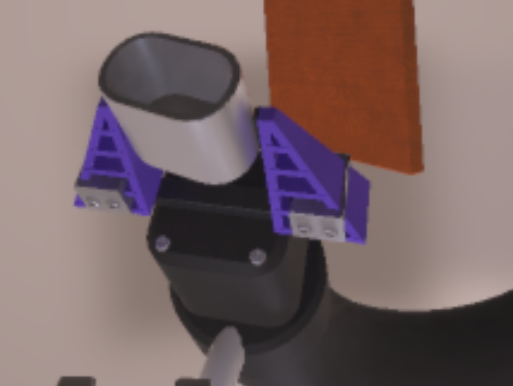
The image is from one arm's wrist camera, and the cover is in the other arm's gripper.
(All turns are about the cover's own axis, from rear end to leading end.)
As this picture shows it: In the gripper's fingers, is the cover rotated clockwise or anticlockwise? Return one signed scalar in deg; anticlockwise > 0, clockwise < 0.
-13
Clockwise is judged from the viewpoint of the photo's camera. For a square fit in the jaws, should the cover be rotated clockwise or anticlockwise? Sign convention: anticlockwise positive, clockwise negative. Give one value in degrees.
13
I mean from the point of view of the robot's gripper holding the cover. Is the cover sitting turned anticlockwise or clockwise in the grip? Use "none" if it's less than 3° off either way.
Anticlockwise
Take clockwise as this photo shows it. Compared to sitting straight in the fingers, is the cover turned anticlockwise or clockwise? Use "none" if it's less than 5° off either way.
Clockwise
